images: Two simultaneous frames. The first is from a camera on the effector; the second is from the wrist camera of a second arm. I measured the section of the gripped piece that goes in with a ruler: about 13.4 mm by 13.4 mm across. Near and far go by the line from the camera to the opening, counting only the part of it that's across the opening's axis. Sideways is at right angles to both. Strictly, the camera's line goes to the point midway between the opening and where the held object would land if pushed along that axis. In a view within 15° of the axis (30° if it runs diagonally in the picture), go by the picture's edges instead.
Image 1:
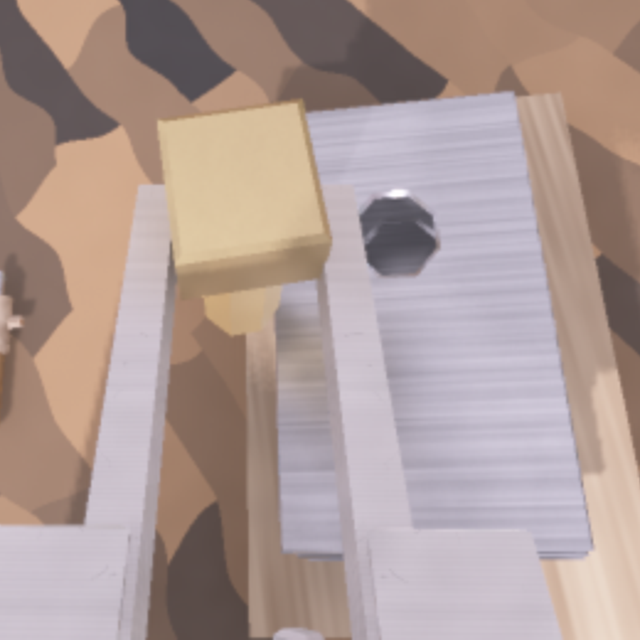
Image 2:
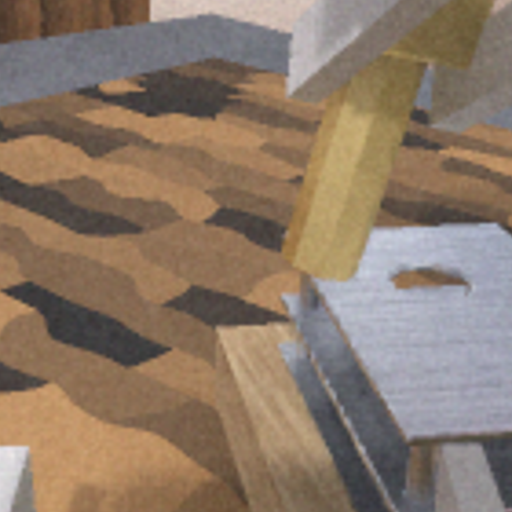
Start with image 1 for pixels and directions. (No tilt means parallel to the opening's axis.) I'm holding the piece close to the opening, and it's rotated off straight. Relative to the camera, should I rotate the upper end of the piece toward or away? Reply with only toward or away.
away

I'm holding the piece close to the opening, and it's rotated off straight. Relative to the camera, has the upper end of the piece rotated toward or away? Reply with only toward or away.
toward

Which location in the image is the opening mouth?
(394, 233)

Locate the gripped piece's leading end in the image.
(240, 296)

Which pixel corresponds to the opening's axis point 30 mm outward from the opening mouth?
(376, 177)

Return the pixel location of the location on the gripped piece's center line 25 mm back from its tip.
(240, 256)

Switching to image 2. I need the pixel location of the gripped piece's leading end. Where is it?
(318, 264)

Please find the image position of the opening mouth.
(431, 280)

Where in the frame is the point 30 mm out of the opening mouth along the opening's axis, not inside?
(447, 139)

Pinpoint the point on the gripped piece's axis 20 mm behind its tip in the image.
(350, 164)

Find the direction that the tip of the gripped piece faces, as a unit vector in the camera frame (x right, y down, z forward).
[-0.25, 0.90, 0.35]

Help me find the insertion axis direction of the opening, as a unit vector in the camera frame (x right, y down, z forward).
[-0.02, 0.92, 0.39]

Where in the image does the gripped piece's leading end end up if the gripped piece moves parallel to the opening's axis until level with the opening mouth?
(314, 318)

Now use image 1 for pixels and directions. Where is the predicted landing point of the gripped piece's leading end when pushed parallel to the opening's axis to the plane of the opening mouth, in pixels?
(253, 311)

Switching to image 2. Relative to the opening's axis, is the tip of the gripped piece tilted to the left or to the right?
Left
